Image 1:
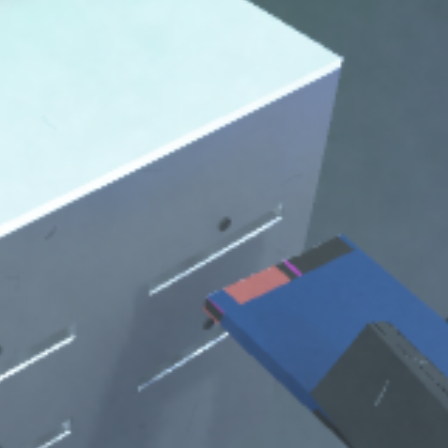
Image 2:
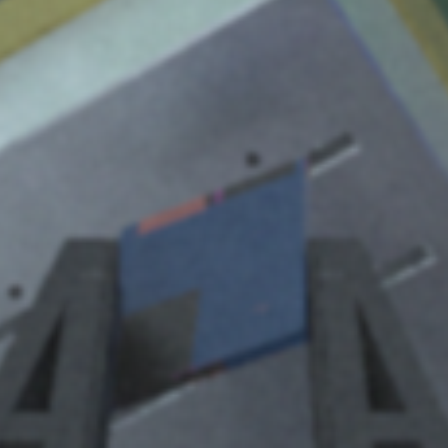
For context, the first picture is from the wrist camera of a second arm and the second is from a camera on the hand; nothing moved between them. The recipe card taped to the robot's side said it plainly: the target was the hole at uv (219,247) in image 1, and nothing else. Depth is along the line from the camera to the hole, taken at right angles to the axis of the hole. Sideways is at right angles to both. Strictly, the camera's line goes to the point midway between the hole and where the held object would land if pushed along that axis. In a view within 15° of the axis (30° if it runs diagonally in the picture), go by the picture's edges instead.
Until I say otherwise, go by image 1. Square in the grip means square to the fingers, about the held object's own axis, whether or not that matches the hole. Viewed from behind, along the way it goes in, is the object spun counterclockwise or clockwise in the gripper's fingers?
counterclockwise
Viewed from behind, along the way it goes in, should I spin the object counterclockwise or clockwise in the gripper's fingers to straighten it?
clockwise
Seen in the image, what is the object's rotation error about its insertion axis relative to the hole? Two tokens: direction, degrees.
clockwise 7
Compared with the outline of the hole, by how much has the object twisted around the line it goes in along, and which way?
Clockwise, 7°.
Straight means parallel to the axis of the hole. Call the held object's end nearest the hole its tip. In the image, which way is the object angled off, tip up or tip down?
Tip up
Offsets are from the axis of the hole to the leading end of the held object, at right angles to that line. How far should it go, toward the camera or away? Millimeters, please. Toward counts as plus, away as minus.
-7.2 mm
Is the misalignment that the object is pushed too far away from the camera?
No
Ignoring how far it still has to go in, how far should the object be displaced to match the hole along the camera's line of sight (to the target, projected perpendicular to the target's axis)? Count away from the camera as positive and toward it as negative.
+7.2 mm
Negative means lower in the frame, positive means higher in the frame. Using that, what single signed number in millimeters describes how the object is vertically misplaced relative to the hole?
+2.1 mm
